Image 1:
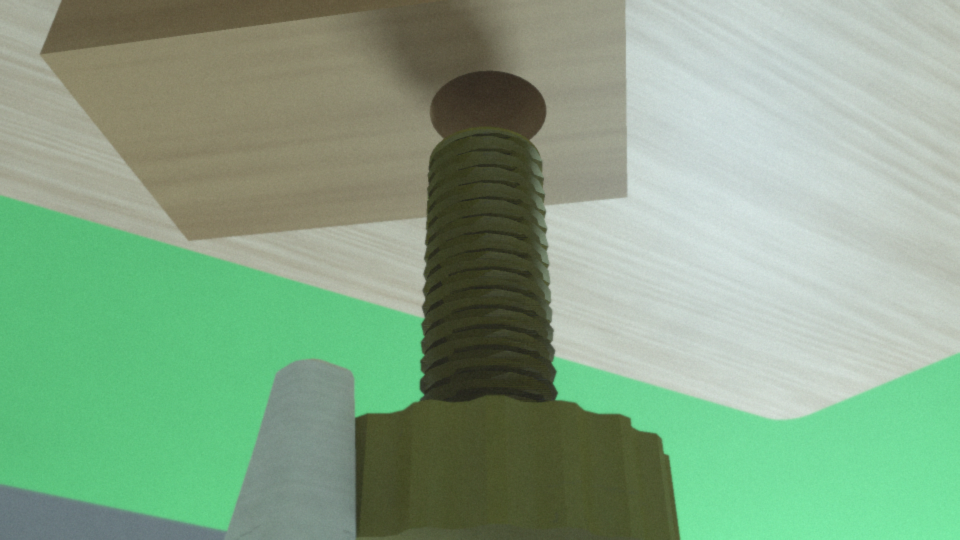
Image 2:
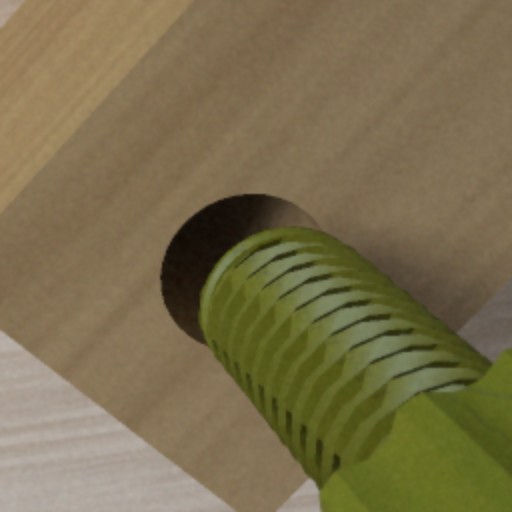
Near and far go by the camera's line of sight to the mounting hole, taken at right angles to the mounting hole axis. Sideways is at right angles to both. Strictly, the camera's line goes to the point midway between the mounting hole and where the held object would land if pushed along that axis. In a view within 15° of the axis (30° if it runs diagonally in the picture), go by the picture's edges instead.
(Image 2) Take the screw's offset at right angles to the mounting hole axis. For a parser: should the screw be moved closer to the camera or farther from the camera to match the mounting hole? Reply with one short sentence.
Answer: It should be moved farther from the camera.
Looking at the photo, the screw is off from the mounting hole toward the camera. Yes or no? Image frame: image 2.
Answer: Yes
